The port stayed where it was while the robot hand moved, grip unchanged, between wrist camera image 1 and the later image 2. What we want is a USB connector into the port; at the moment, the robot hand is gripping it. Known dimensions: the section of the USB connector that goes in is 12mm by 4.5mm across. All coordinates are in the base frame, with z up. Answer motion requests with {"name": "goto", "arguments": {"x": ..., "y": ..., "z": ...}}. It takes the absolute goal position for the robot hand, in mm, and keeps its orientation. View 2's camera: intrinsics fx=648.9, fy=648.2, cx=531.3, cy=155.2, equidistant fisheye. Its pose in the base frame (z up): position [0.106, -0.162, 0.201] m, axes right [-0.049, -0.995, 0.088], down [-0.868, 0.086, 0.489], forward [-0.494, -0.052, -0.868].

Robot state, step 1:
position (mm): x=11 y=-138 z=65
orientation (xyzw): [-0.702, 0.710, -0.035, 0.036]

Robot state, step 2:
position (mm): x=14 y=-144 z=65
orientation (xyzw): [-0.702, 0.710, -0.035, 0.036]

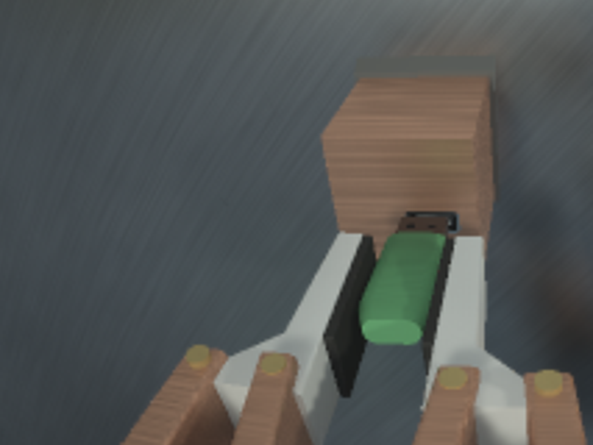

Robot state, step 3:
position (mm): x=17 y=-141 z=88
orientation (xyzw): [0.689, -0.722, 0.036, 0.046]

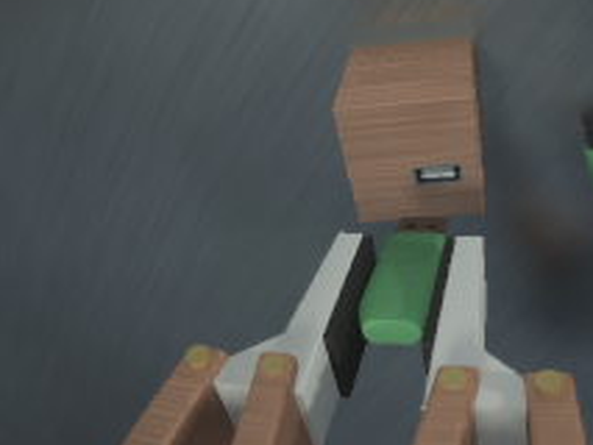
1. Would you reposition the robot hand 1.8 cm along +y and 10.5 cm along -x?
{"name": "goto", "arguments": {"x": -88, "y": -123, "z": 88}}
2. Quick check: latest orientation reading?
[0.689, -0.722, 0.036, 0.046]
